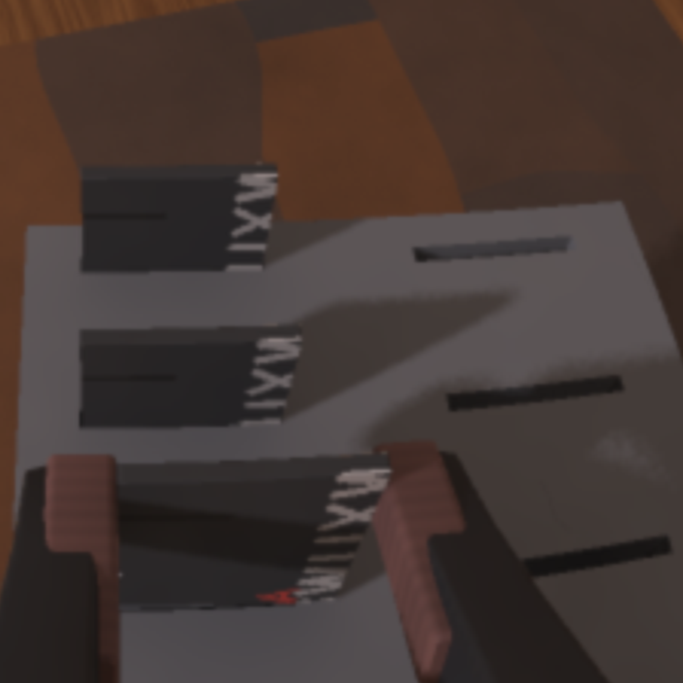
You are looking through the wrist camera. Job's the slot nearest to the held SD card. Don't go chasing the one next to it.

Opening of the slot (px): (191, 599)
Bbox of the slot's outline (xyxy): [78, 582, 302, 611]
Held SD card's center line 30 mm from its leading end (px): (253, 479)
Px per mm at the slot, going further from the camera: 8.2
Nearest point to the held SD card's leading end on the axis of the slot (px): (191, 598)
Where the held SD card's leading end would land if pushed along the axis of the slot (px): (224, 599)

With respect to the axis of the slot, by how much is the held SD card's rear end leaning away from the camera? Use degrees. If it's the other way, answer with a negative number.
2

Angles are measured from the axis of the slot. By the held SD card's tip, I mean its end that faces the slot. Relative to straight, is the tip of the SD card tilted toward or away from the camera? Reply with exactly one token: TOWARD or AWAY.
TOWARD

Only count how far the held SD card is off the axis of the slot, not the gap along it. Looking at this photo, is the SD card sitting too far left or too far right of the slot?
It's sitting too far right.

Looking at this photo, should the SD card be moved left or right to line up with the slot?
It should be moved left.
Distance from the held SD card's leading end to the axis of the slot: 4 mm
